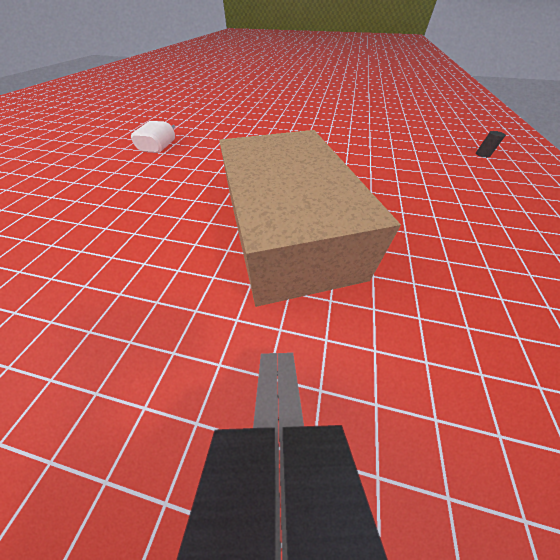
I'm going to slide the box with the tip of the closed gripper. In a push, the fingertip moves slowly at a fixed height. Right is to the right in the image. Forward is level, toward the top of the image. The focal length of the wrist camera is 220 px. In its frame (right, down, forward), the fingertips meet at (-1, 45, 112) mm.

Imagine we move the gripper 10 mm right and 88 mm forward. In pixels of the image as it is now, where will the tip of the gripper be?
(291, 245)

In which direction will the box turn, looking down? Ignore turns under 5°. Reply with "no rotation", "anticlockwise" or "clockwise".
no rotation

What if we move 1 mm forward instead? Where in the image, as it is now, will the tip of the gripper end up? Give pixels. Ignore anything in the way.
(277, 364)

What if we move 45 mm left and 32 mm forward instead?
(202, 311)
